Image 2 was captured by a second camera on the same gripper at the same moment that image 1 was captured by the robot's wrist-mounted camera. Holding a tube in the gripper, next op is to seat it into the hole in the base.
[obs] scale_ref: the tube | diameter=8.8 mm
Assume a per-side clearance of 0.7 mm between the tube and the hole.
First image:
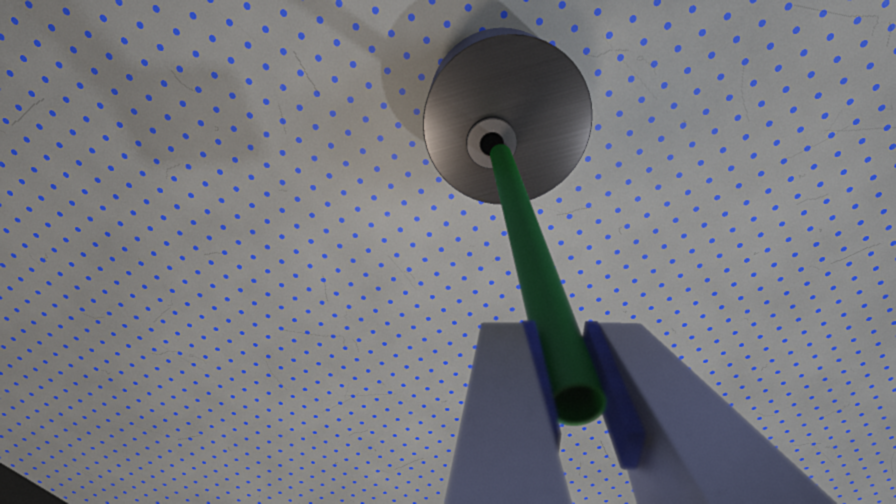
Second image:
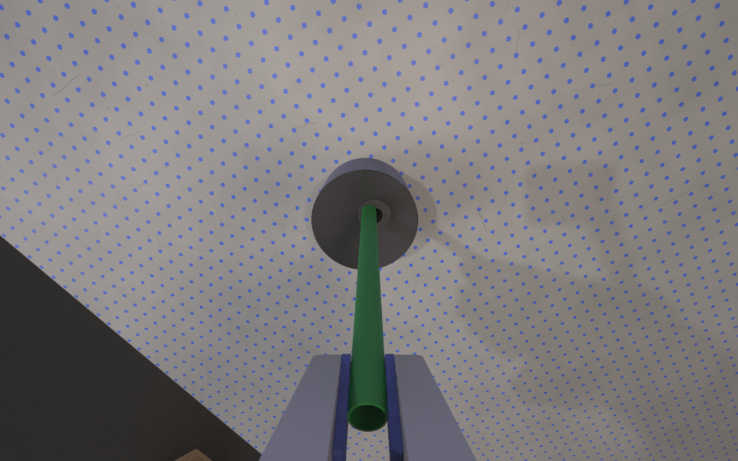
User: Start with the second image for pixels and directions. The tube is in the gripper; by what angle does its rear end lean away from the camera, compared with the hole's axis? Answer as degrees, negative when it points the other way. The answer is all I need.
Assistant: 1

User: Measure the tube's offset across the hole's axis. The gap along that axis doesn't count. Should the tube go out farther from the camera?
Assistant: Yes

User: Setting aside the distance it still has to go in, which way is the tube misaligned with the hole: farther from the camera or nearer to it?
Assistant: Nearer

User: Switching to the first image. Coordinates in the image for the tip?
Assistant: (500, 154)

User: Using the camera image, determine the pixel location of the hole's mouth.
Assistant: (491, 144)

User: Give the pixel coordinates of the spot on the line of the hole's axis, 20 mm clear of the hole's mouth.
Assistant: (495, 158)

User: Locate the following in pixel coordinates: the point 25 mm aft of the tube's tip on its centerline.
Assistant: (506, 174)

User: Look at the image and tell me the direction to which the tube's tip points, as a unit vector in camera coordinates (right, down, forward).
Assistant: [0.01, -0.46, 0.89]

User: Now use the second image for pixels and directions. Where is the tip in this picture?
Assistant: (369, 211)

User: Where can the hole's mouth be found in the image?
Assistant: (374, 215)

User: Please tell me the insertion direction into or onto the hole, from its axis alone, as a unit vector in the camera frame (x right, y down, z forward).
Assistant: [0.00, -0.36, 0.93]

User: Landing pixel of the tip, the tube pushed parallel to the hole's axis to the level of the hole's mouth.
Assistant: (368, 210)

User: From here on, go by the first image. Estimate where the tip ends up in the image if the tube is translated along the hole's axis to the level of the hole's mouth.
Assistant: (500, 153)

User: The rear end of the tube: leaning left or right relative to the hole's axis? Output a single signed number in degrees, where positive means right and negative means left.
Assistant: 1

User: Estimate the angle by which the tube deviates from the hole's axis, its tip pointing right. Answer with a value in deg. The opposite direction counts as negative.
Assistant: -1
